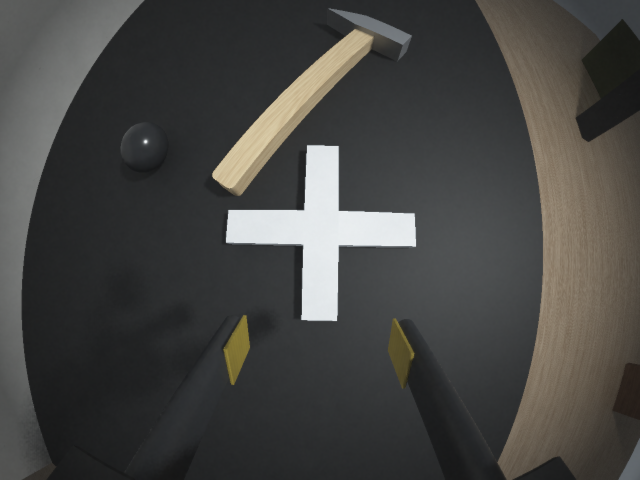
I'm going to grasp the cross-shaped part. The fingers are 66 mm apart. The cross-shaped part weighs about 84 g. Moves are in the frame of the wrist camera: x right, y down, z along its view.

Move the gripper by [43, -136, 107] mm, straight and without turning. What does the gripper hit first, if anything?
Nothing

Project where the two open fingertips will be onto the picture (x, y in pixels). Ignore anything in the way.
[330, 136] and [401, 141]

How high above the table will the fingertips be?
21 mm

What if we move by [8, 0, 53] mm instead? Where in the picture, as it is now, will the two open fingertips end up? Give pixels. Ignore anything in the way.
[281, 304] and [381, 306]

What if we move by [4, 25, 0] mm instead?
[259, 377] and [393, 379]
